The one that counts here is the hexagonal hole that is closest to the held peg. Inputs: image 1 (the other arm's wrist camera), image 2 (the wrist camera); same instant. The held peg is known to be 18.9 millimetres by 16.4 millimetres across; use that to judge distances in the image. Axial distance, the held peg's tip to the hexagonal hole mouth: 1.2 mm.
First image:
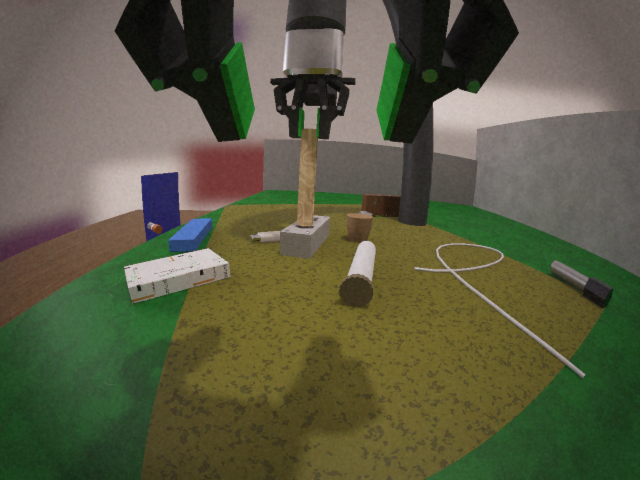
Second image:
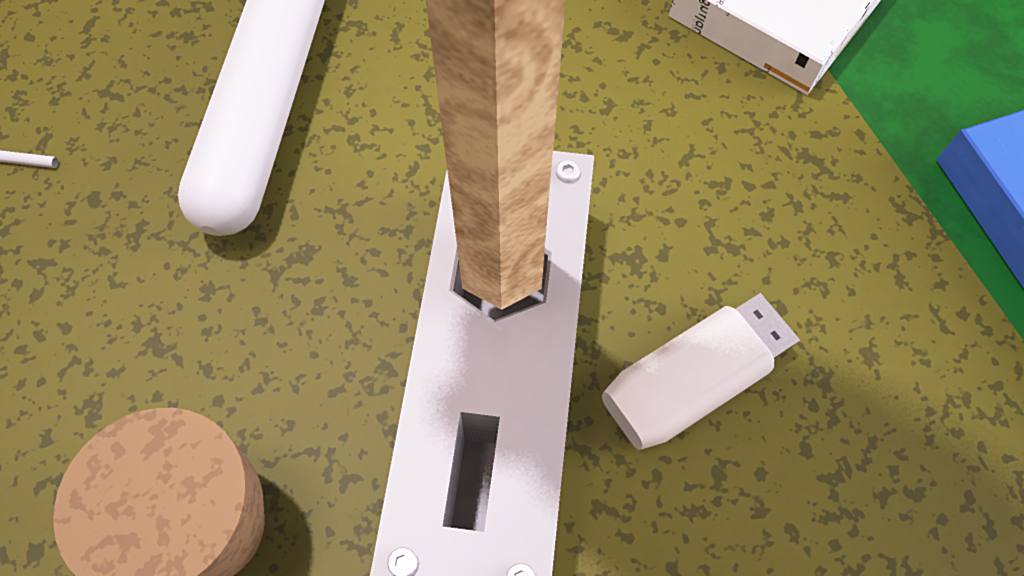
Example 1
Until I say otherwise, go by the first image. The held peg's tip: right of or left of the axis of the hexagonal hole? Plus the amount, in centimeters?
Left, 0.02 cm
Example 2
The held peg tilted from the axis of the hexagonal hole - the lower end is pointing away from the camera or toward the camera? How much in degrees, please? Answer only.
0°
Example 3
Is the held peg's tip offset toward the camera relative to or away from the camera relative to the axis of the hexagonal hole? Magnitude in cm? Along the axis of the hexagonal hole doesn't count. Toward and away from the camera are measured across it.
Away, 0.03 cm
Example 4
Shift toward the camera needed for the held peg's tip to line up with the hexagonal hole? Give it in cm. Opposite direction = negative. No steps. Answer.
0.03
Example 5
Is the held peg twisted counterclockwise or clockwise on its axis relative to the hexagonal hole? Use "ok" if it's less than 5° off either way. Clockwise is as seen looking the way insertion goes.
Counterclockwise
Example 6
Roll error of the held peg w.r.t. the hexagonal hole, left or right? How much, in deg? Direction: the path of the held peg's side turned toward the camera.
Right, 7°
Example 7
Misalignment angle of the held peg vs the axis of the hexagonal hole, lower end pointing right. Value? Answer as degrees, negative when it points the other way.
-1
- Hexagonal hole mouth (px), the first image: (305, 226)
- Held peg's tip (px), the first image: (305, 225)
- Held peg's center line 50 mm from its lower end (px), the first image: (307, 179)
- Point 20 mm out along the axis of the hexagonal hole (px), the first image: (305, 208)
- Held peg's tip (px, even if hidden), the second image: (502, 270)
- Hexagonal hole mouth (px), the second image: (501, 271)
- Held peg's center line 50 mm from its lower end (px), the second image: (499, 130)
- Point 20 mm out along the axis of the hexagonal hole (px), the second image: (501, 225)
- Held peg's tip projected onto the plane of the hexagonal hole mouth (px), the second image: (502, 272)
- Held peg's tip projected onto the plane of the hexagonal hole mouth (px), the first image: (305, 226)
